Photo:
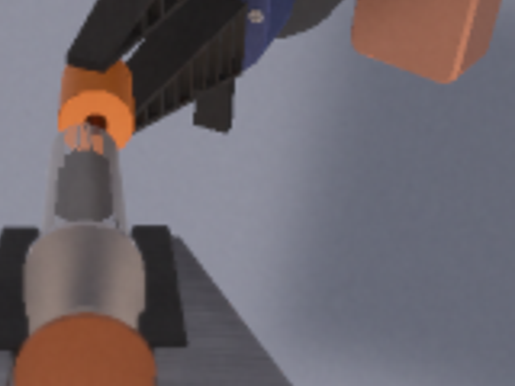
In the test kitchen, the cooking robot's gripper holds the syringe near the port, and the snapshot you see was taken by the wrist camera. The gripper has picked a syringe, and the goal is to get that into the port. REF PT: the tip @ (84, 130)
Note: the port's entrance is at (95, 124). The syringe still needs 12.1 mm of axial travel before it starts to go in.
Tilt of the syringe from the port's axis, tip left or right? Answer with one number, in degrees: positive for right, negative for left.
-1

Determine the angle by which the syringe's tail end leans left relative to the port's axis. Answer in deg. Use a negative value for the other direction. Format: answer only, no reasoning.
-1

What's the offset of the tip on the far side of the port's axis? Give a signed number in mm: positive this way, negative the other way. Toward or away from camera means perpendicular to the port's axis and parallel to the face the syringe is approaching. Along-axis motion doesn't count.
-5

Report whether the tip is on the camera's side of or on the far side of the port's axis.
Camera's side

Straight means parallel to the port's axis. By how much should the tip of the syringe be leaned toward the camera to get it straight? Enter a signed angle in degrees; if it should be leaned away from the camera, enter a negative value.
12°

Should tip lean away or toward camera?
toward

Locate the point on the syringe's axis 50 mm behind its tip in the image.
(84, 207)

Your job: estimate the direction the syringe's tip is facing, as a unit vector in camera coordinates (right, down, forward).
[-0.05, -0.46, 0.89]

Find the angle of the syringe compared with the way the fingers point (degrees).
3°

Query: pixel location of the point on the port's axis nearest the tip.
(95, 148)

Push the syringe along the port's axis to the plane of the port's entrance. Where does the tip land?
(85, 106)
